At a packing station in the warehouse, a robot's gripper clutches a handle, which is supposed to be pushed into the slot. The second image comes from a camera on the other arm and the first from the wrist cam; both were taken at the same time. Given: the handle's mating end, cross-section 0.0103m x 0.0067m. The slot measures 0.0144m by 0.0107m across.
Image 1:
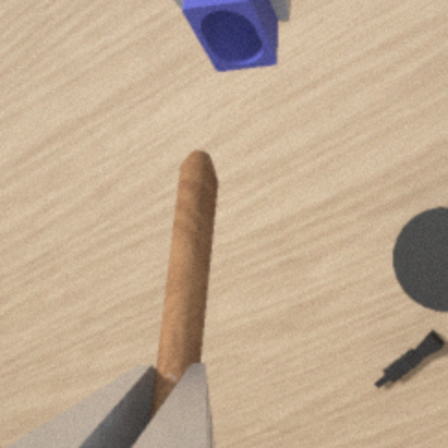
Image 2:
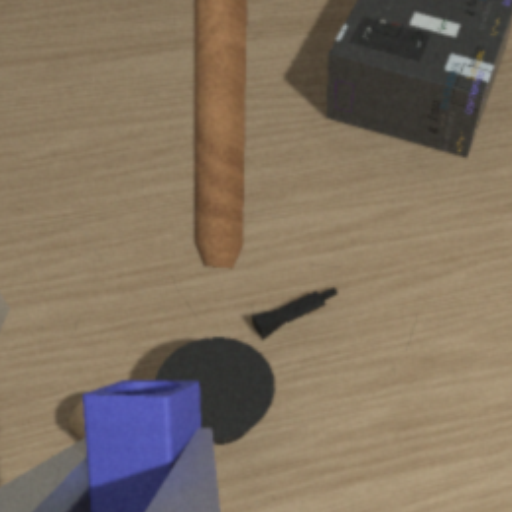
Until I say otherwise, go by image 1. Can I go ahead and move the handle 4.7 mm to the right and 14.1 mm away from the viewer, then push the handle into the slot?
Not yet. That move goes the wrong way. Tilt the handle's back end 2.2° to the right, pivoting on its leading end. Twist it 10.6° anticlockwise, as seen from its back end. Shift the handle 4.7 mm to the right and 14.1 mm toward the viewer. Then guide it straight in.
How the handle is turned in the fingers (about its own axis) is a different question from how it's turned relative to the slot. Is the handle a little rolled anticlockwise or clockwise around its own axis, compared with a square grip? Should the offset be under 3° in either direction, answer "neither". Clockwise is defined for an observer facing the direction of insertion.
neither
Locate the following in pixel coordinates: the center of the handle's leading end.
[201, 158]
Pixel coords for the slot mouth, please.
[232, 38]
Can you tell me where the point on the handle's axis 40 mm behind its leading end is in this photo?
[181, 340]
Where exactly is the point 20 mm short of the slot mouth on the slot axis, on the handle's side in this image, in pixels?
[228, 122]
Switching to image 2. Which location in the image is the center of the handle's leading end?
[218, 267]
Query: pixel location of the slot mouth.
[144, 387]
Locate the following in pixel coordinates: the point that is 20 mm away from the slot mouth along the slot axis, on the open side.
[137, 262]
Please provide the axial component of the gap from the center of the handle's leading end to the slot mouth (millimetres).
19.6 mm
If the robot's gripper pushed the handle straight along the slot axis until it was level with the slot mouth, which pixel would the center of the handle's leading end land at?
[222, 379]
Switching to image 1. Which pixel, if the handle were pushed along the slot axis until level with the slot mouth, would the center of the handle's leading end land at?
[206, 81]
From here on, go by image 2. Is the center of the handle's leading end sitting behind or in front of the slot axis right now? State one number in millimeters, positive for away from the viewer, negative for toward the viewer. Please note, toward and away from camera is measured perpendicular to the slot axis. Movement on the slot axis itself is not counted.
7.4
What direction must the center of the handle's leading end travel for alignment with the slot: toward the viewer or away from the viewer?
Toward
